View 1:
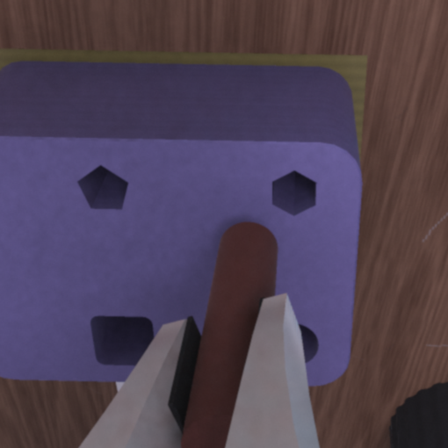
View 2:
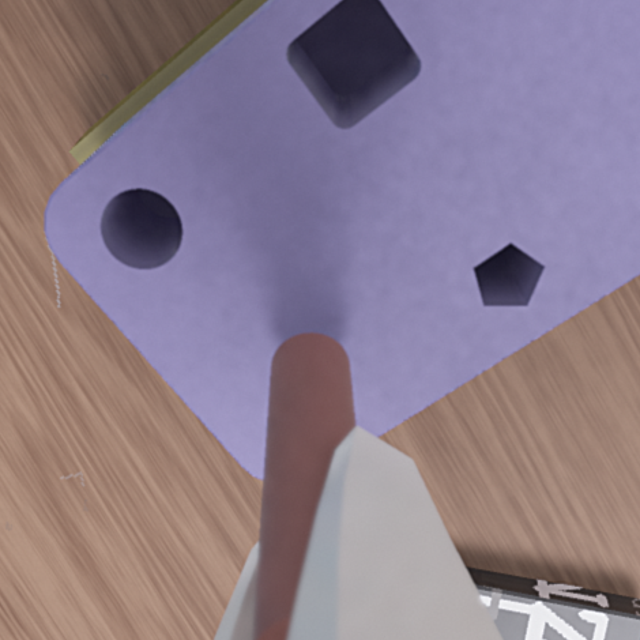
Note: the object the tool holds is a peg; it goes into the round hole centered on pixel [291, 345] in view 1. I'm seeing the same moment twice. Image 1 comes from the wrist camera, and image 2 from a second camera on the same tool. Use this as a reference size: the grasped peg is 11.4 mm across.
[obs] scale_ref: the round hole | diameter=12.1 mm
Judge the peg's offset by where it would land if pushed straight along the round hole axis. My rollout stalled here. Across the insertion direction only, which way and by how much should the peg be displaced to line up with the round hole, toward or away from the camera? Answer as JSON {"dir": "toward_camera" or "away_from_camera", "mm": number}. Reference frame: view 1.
{"dir": "away_from_camera", "mm": 28.8}
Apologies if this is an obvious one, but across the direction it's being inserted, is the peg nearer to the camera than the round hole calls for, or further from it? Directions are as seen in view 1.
nearer
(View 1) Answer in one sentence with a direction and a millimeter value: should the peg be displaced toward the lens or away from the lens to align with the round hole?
It should be displaced 28.8 mm away from the lens.
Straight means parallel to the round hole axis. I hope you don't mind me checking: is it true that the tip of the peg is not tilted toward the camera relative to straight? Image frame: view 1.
Yes
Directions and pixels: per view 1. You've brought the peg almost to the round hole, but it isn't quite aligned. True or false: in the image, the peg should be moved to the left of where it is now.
False
